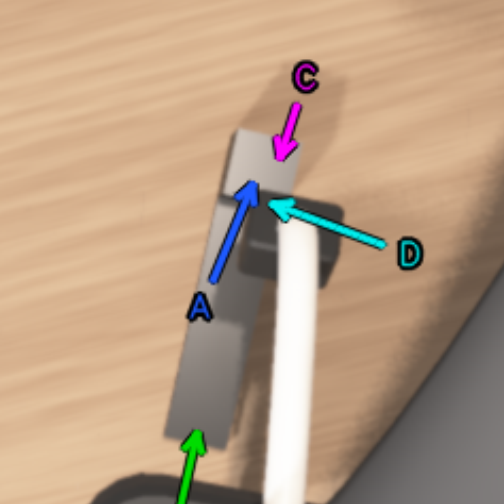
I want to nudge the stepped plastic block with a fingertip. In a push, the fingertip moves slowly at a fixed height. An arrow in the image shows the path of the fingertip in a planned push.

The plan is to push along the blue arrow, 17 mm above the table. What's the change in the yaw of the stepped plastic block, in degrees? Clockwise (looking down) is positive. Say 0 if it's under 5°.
0
